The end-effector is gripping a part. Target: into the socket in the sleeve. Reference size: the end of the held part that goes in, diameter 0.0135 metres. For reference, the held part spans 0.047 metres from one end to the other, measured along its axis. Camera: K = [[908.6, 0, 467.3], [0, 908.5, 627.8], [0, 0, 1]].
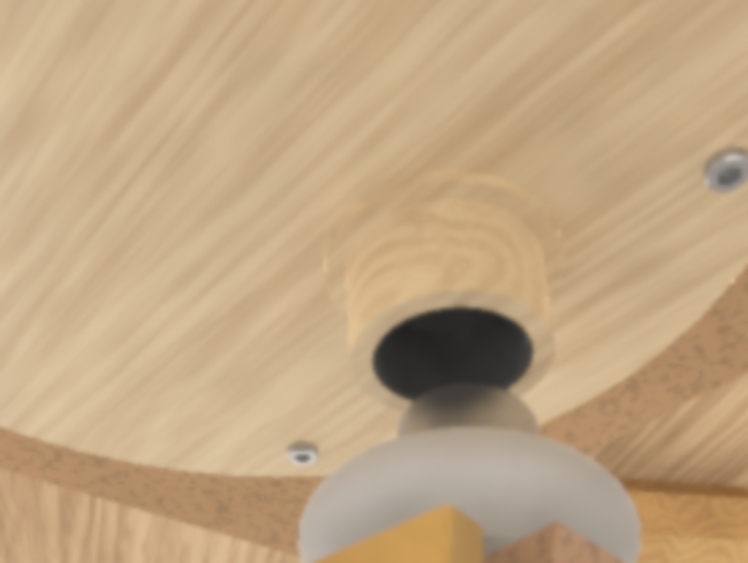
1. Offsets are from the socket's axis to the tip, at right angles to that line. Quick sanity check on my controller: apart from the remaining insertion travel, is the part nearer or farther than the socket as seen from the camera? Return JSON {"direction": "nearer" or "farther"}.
{"direction": "farther"}
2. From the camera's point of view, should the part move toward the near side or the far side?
Toward the near side.
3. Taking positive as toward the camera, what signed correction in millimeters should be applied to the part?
+4.1 mm
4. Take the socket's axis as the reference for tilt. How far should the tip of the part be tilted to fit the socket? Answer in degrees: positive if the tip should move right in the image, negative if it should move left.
-4.0°
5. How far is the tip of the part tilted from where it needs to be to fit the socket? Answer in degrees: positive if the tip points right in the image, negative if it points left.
+4.0°
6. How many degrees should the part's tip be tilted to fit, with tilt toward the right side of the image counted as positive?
-4.0°
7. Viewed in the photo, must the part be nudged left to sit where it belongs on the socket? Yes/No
Yes
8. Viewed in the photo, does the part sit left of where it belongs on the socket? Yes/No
No
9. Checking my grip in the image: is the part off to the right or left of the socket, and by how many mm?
Right, 0.8 mm
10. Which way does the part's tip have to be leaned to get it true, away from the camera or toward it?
Toward
